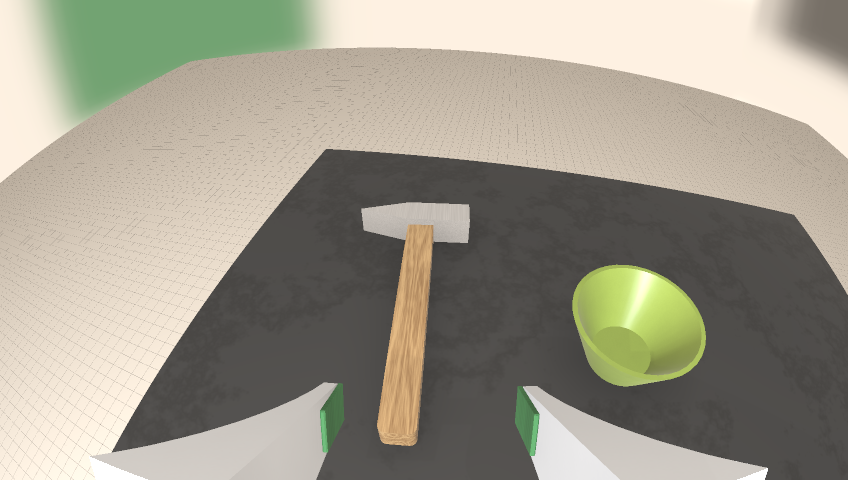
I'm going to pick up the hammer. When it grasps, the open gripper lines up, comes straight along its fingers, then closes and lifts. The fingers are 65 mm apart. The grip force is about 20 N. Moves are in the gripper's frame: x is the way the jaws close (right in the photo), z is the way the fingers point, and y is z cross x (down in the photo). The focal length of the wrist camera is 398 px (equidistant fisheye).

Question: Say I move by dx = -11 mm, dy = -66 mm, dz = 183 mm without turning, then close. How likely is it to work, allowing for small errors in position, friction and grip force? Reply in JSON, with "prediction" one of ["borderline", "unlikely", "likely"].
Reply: {"prediction": "borderline"}
